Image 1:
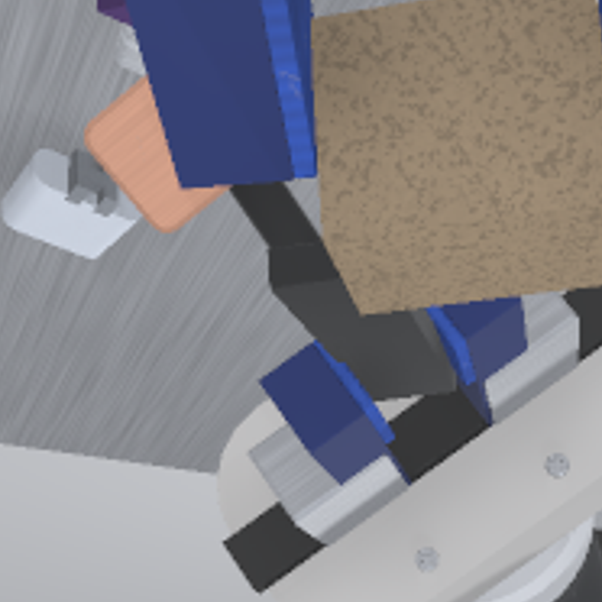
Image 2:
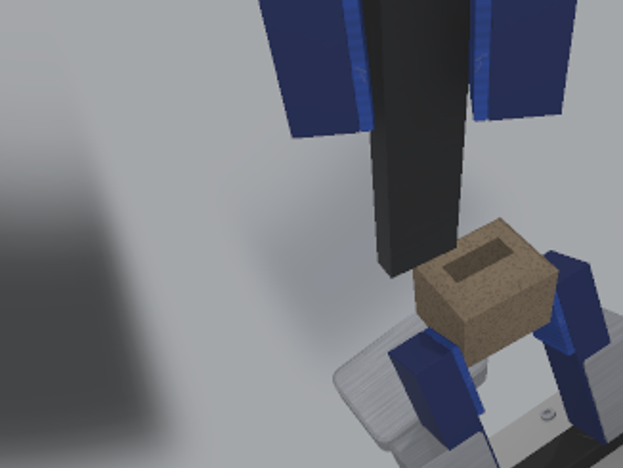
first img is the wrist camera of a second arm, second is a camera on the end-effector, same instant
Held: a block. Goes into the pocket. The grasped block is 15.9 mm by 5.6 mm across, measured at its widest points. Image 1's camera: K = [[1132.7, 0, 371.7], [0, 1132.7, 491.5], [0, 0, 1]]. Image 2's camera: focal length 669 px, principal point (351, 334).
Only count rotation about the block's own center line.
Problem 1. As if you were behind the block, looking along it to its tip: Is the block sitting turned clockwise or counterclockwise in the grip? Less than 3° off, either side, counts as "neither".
Counterclockwise
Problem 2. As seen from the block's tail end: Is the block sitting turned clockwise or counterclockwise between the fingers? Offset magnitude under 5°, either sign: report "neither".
Counterclockwise
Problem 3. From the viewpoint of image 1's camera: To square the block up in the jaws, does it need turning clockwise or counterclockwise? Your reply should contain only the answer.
Counterclockwise
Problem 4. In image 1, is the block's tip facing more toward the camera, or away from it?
Toward
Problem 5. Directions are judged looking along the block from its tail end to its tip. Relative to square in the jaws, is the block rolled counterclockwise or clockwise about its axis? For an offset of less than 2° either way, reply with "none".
Counterclockwise
